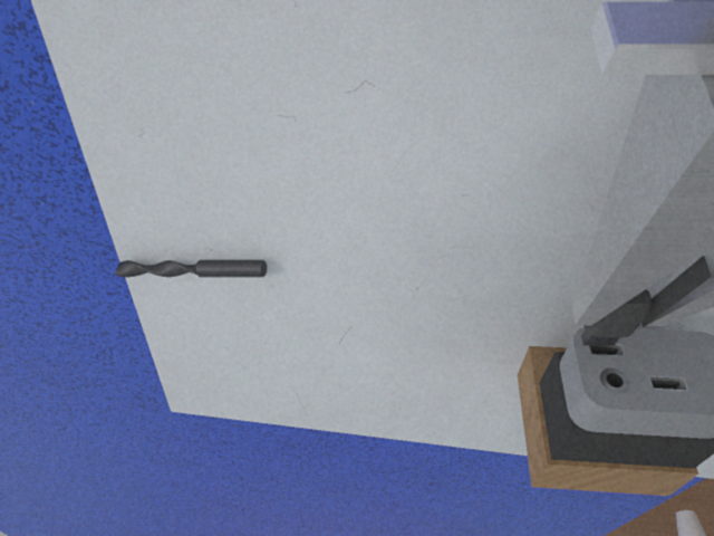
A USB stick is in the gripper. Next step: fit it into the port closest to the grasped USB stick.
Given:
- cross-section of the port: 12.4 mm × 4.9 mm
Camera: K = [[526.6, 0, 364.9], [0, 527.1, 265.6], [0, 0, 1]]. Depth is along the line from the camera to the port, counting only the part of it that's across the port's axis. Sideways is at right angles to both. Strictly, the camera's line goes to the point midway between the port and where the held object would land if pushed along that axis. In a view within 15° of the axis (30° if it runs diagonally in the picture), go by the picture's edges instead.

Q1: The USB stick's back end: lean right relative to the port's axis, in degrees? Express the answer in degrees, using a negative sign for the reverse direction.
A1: 3
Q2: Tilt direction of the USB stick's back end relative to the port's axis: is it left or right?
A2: right
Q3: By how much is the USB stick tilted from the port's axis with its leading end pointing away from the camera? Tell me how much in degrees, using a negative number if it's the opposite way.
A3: 5
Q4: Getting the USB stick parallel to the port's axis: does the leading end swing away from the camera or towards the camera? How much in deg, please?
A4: towards, 5°
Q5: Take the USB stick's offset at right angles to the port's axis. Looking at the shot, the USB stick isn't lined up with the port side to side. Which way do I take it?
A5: Right
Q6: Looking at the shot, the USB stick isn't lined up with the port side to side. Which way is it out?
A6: Left
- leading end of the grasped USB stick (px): [597, 340]
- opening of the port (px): [606, 349]
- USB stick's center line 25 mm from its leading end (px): [620, 309]
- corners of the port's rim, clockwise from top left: [589, 343], [621, 345], [624, 355], [591, 354]
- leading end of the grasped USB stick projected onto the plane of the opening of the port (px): [596, 342]
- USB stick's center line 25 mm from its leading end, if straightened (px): [619, 303]
